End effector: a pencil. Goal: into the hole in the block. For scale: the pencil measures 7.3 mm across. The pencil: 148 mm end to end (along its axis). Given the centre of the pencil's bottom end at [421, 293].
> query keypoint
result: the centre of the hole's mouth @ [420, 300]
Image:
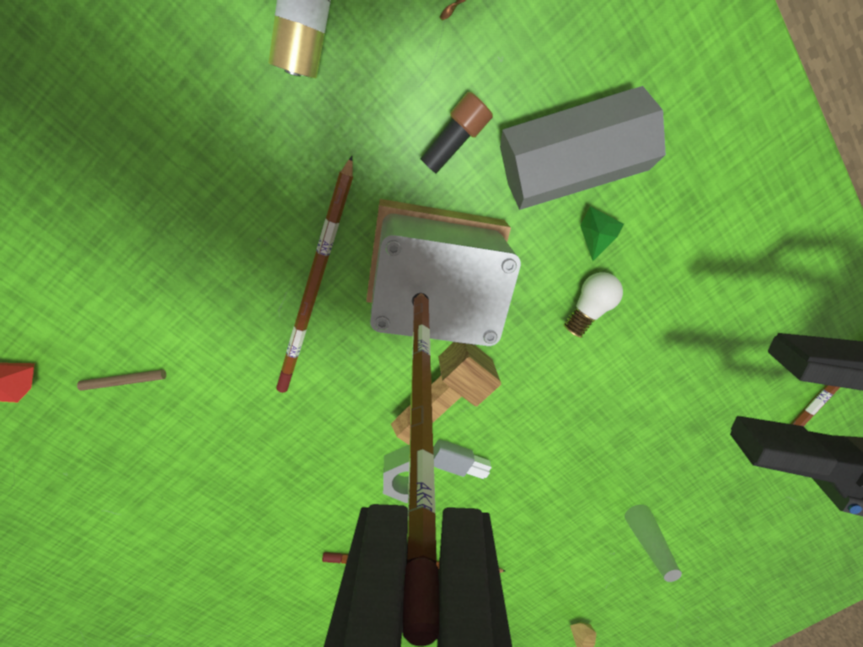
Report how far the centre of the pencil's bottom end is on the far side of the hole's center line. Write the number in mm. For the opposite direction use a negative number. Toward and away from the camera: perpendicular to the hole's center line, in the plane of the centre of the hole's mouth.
-4.4

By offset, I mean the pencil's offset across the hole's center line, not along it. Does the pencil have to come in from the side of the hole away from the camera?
No

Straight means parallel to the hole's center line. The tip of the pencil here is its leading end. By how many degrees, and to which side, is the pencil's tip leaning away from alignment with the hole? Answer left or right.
4 degrees, right

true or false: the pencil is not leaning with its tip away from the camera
true

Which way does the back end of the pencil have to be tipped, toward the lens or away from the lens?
Toward the lens

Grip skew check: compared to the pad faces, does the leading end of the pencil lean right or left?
Left
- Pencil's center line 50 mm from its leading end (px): [421, 353]
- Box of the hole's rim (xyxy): [411, 292, 429, 308]
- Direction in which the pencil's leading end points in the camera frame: [-0.03, -0.49, 0.87]
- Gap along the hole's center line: 1.5 mm
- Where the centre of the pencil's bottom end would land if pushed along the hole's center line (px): [420, 291]
